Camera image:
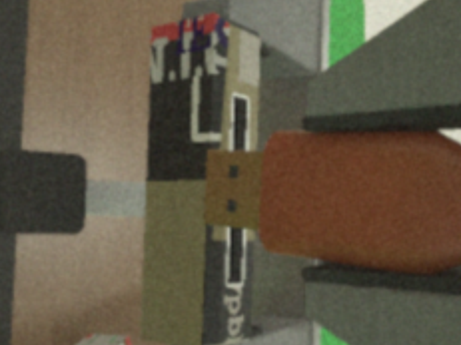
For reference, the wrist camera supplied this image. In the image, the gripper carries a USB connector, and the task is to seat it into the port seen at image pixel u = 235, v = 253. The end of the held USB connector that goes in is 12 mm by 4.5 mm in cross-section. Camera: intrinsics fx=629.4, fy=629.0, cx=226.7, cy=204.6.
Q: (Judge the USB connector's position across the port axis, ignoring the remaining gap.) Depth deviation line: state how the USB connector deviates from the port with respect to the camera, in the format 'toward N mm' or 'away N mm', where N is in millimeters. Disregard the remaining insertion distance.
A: toward 22 mm
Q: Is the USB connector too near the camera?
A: Yes
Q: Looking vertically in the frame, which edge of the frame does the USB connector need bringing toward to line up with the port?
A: The bottom edge
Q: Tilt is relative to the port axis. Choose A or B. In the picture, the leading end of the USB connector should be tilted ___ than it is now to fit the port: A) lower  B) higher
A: A
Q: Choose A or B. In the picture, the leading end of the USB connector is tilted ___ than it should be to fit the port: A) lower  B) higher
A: B
